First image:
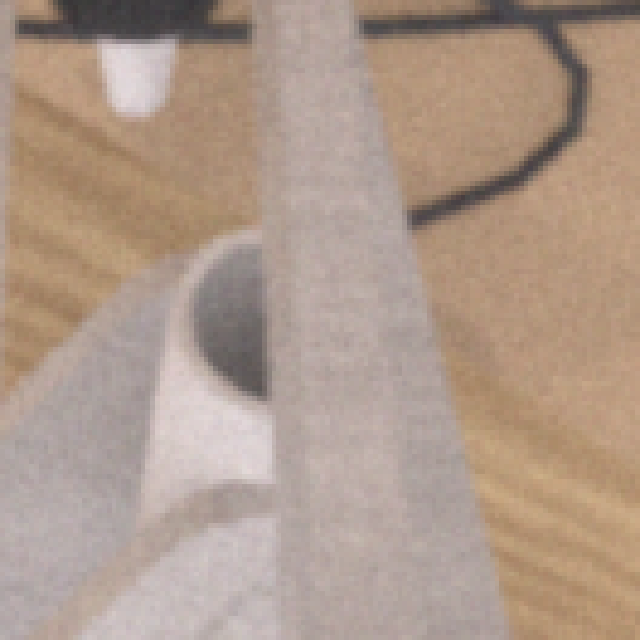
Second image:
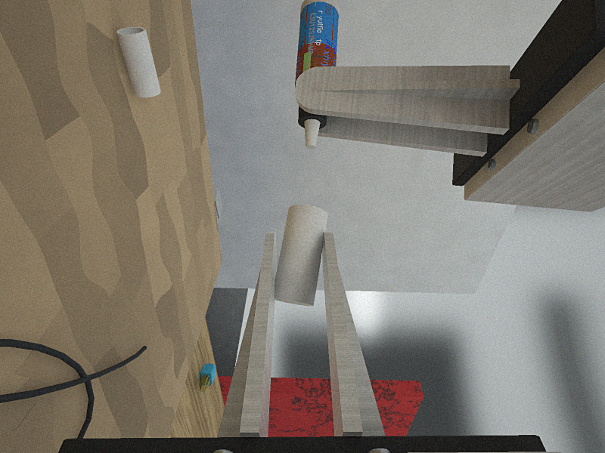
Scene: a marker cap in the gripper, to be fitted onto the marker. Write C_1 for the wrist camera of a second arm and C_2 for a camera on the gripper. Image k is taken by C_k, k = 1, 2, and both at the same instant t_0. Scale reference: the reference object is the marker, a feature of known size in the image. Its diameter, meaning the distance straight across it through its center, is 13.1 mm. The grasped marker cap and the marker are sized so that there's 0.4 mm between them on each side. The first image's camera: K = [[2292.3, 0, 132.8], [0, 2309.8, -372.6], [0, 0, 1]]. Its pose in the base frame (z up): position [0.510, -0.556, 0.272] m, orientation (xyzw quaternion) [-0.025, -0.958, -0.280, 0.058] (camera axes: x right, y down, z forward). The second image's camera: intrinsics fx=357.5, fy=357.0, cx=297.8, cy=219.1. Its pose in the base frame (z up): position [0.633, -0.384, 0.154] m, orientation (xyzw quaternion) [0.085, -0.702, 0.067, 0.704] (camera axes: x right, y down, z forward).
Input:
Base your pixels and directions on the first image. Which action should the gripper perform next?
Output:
Tilt the marker cap's back end 6° right and 5° toward the camera, pivoting on its leading end. Move the marker cap 10.7 mm left and 0.7 mm toward the camera. Then slide it straight on.
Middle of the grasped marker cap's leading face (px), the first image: (282, 320)
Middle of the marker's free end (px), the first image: (137, 94)
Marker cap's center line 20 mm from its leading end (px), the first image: (251, 461)
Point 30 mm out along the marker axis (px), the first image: (140, 371)
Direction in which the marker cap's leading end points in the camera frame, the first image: [0.09, -0.76, -0.65]
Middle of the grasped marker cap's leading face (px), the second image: (308, 211)
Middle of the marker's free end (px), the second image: (310, 147)
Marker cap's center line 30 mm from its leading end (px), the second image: (296, 281)
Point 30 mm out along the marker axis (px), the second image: (305, 218)
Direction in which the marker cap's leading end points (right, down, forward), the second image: [0.17, -0.94, 0.29]
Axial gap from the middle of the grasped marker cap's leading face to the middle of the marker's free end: 24.4 mm
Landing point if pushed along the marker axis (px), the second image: (311, 157)
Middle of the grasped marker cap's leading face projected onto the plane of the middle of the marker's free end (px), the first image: (293, 89)
